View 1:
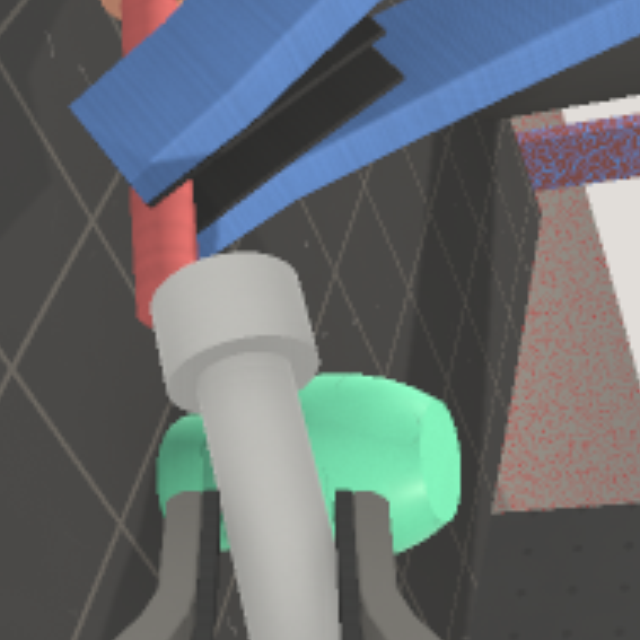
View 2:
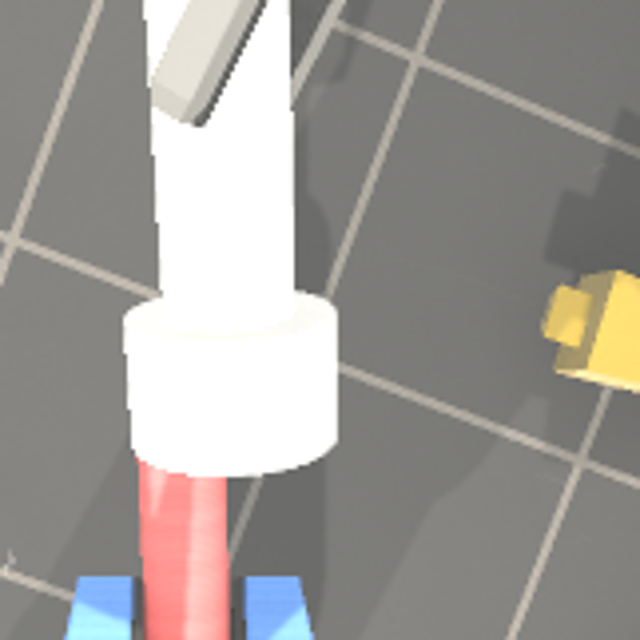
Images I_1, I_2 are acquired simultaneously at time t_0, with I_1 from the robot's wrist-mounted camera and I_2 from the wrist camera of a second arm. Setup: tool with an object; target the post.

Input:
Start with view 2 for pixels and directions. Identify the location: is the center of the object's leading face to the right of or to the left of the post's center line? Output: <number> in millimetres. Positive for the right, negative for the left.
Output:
5.5
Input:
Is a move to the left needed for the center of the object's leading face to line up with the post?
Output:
Yes
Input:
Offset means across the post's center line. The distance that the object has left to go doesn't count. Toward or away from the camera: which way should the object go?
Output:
Away from the camera
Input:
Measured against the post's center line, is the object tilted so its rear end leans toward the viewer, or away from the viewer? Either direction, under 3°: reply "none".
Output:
Toward
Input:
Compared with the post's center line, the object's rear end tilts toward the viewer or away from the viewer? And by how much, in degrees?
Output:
6° toward
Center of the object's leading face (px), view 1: [224, 294]
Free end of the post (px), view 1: [170, 323]
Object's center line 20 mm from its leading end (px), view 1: [254, 424]
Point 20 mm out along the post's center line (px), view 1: [180, 452]
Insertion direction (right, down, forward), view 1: [-0.10, -0.93, 0.36]
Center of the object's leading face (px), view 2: [234, 440]
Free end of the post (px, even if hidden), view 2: [180, 431]
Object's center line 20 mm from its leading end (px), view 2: [226, 240]
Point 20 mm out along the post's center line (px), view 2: [174, 240]
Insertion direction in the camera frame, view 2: [0.03, 0.95, 0.30]
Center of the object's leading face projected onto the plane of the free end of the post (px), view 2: [234, 452]
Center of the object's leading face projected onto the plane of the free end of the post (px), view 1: [223, 287]
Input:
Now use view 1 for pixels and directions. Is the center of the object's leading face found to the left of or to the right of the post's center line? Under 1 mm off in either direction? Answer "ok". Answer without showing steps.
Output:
Right
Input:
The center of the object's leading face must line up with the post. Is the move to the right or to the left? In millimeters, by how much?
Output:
7.7 mm left
